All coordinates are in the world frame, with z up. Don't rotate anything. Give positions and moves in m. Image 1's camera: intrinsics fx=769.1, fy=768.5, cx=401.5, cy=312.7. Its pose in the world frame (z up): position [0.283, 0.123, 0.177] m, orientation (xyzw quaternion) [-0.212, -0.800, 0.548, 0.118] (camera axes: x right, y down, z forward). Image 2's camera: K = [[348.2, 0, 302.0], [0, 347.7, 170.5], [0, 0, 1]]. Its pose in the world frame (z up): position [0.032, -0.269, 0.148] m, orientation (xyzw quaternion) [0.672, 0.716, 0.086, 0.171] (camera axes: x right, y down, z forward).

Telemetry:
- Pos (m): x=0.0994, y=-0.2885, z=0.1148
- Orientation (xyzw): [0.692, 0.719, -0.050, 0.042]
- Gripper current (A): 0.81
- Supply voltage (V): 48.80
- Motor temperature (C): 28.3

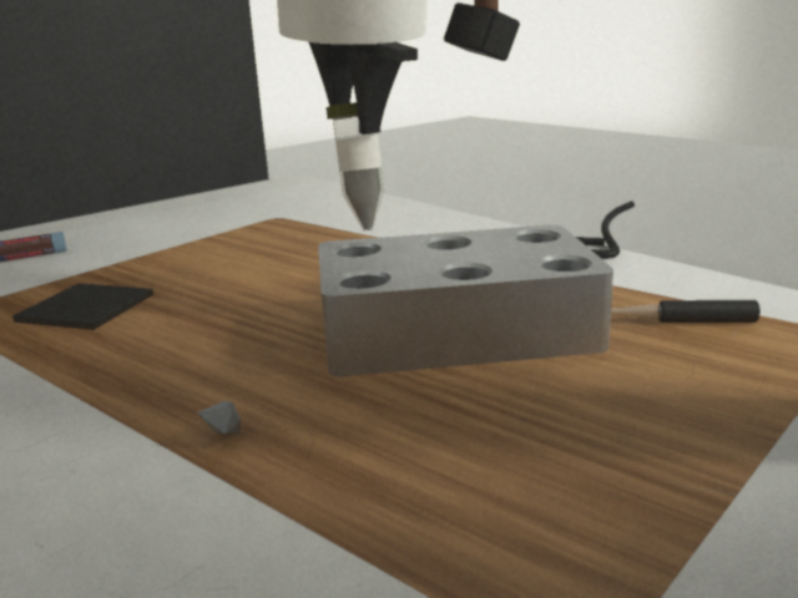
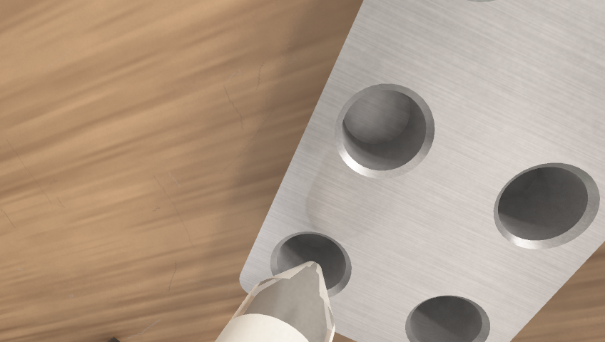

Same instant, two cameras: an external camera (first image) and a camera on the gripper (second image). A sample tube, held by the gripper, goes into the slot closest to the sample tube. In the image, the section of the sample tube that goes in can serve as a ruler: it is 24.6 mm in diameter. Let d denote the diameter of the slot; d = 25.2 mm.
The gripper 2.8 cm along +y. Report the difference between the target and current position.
x=0.0000, y=0.0280, z=0.0000
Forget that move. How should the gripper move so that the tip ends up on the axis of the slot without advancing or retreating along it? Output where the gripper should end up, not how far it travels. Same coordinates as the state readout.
x=0.1068, y=-0.2901, z=0.1148
